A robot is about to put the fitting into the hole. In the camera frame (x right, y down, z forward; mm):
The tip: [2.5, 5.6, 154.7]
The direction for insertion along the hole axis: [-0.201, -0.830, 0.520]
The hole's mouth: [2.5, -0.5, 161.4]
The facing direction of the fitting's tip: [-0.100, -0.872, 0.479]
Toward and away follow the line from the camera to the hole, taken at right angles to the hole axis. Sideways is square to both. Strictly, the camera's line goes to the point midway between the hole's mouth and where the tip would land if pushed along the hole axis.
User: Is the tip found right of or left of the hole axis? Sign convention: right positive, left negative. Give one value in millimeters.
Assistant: -1.4
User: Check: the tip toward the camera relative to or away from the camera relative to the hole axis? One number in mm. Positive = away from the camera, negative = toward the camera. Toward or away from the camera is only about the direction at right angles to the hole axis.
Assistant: -2.6
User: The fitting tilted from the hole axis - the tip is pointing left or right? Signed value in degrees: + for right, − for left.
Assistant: +6
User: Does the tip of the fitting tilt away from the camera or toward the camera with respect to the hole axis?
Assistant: Toward
